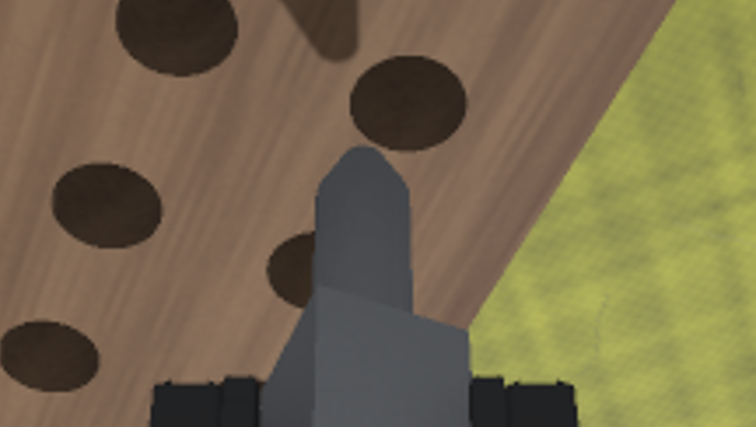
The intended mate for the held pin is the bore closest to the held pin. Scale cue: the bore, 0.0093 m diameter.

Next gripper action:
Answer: Shift the held pin 3.6 mm right and 2.0 mm closer to the camera. Then push it straight in.
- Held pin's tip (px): (363, 163)
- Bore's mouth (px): (408, 104)
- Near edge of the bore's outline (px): (408, 55)
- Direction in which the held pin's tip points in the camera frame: [0.00, -0.75, 0.66]
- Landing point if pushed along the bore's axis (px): (363, 126)
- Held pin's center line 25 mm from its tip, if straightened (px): (362, 394)
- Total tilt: 0°
